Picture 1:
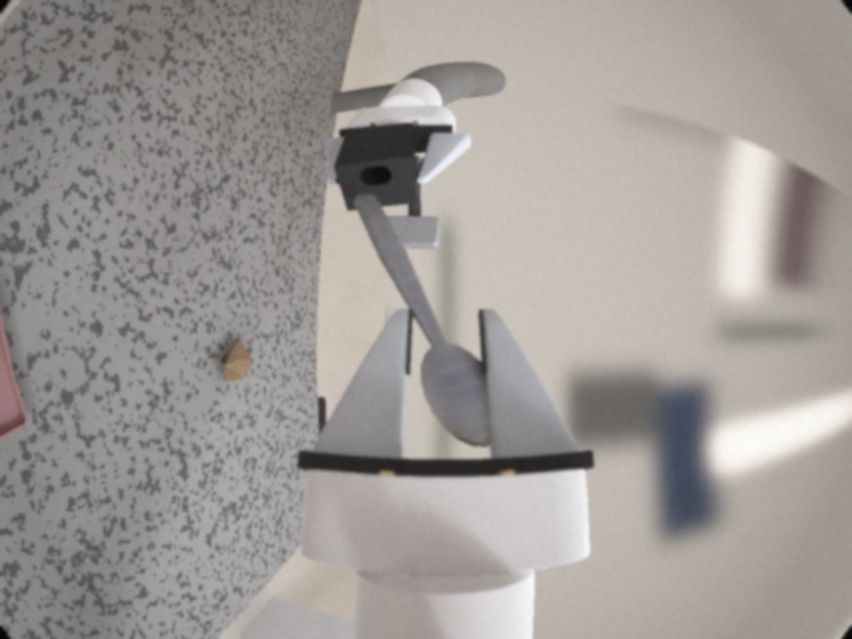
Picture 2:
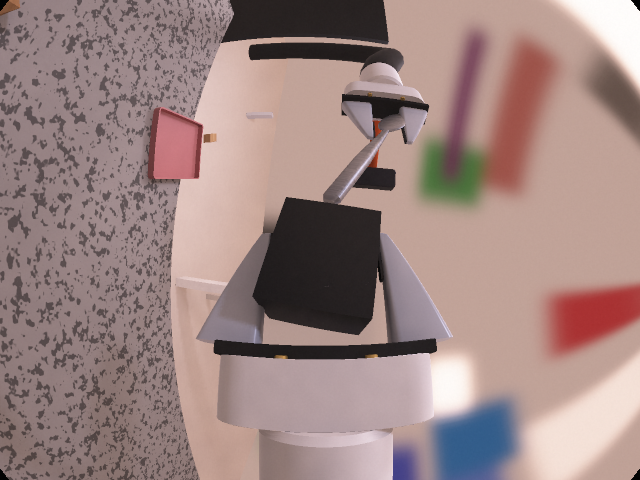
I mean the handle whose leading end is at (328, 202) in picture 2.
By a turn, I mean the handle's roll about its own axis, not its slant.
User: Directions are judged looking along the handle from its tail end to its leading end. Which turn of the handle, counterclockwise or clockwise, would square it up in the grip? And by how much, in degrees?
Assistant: Counterclockwise, 16°
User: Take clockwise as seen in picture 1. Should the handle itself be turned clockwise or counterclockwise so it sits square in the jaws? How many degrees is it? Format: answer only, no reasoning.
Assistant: Counterclockwise, 16°
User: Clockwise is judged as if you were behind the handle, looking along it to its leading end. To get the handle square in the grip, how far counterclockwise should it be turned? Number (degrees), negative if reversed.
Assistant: 16
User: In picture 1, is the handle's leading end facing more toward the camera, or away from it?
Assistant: Away
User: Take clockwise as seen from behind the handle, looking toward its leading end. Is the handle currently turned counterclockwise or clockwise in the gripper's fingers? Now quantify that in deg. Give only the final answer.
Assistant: Clockwise, 16°
